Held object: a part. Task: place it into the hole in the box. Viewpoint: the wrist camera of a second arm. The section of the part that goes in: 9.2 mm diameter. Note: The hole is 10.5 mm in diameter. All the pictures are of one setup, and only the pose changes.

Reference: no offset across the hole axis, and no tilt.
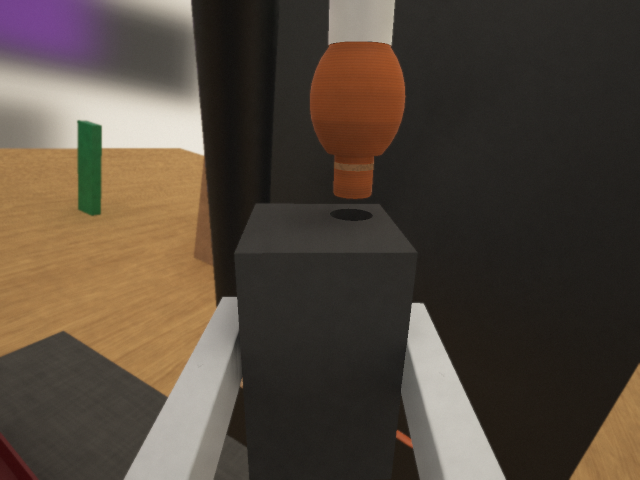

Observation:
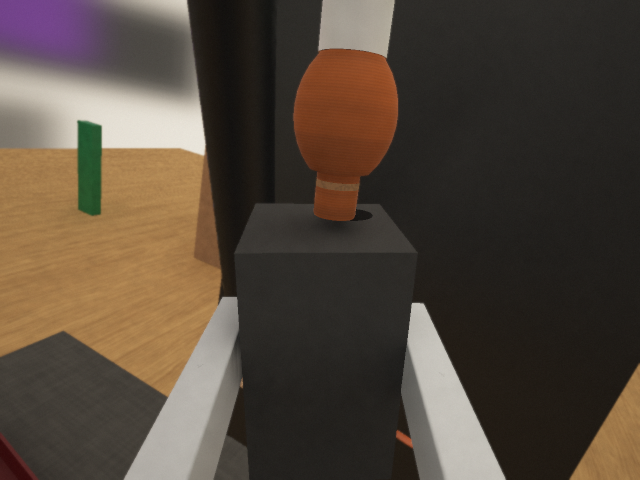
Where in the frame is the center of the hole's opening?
[351, 214]
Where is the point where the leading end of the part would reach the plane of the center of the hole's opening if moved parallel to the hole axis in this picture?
[333, 226]

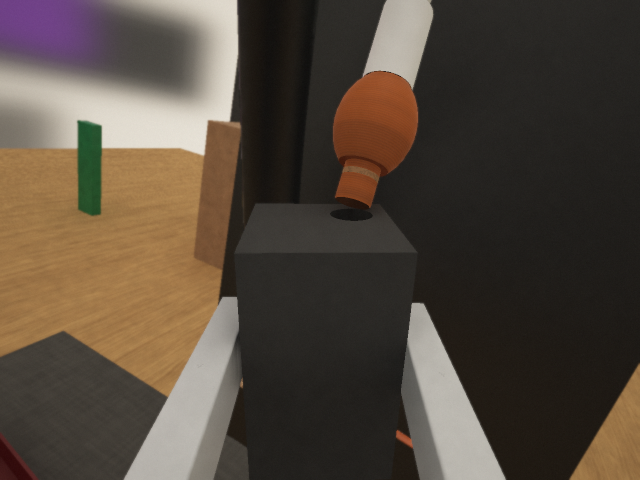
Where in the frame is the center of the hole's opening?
[351, 214]
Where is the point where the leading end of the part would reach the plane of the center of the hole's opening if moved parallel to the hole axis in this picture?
[351, 212]

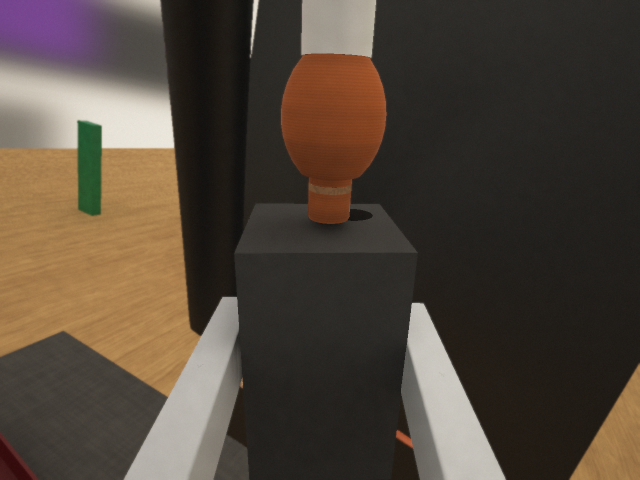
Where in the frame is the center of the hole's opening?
[351, 214]
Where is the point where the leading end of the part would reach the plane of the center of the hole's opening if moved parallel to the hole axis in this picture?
[328, 225]
